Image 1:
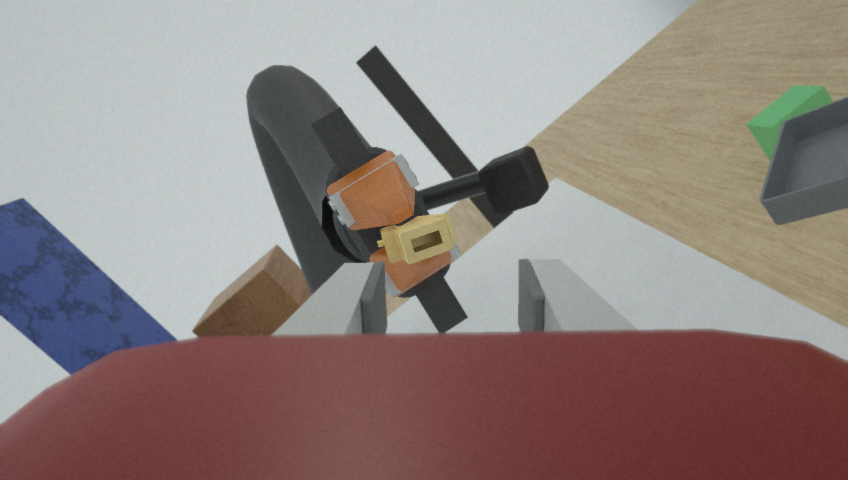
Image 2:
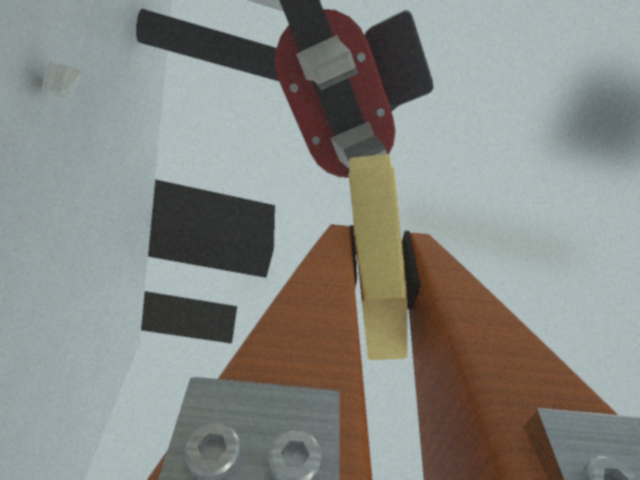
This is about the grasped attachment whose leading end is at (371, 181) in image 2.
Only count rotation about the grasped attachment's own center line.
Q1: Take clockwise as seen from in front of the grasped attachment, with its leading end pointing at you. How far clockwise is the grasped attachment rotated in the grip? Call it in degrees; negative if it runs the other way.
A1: 13.5
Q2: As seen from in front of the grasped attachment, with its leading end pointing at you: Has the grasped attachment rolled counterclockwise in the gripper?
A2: No
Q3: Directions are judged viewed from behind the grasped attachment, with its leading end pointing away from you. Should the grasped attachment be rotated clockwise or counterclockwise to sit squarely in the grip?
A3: Clockwise
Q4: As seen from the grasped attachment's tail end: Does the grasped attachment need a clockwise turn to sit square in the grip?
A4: Yes
